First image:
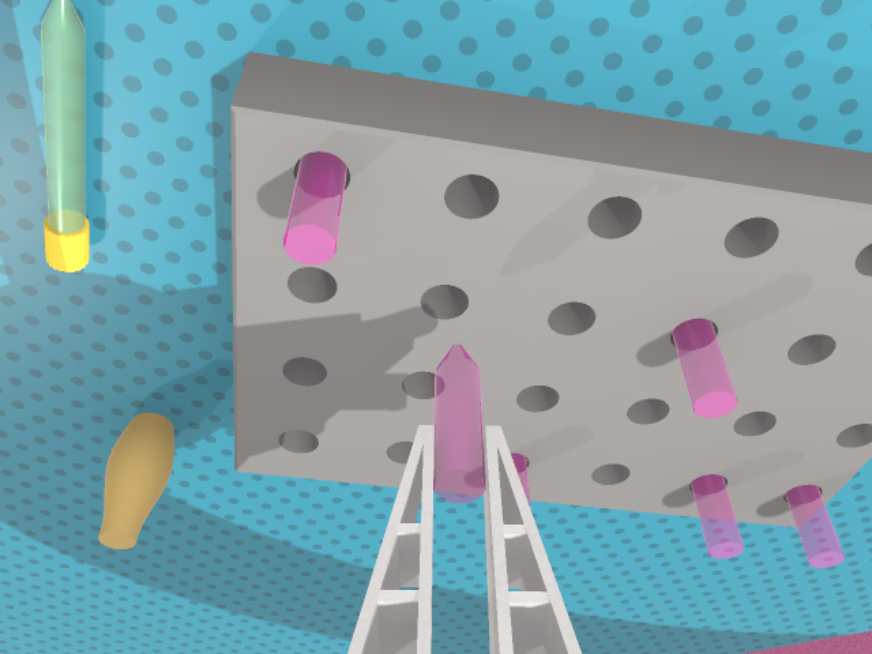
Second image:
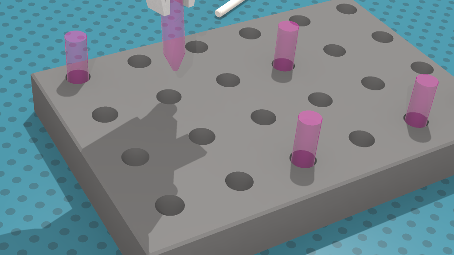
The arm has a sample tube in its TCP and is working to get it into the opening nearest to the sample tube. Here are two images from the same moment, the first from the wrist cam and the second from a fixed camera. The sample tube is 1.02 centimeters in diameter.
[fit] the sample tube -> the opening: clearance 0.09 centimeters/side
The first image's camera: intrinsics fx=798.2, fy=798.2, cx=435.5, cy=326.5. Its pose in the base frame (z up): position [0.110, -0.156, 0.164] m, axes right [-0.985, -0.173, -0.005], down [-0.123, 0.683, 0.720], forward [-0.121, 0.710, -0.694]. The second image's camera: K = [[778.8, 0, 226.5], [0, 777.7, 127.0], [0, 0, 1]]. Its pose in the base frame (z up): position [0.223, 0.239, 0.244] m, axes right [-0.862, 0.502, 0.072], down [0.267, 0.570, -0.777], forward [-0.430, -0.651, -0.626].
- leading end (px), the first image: x=457, y=347
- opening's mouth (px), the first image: x=444, y=302
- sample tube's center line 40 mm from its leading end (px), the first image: x=459, y=480
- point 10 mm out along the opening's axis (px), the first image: x=444, y=332
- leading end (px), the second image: x=175, y=69
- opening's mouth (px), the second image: x=168, y=96
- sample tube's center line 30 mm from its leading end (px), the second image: x=171, y=10
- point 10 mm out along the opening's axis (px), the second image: x=169, y=79
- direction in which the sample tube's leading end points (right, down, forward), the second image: [0.01, 0.83, 0.55]
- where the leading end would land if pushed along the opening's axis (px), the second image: x=174, y=95
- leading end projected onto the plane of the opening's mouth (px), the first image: x=456, y=304

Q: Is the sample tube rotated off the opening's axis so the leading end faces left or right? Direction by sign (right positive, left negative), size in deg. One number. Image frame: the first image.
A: +0.1

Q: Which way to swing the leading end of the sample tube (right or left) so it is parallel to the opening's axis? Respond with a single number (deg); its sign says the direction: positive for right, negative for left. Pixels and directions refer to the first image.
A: -0.1

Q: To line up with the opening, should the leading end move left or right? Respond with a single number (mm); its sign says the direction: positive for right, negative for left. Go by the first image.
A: -2.9

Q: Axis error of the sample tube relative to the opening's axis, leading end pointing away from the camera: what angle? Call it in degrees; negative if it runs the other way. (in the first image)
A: +7.3

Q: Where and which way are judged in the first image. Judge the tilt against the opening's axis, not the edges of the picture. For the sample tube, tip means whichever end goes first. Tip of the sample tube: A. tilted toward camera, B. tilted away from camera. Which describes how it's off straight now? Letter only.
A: B

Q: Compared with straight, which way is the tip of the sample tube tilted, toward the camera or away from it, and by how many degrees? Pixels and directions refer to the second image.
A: Toward the camera, 5.5°

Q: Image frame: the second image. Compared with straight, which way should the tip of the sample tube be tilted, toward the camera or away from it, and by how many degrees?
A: Away from the camera, 5.5°
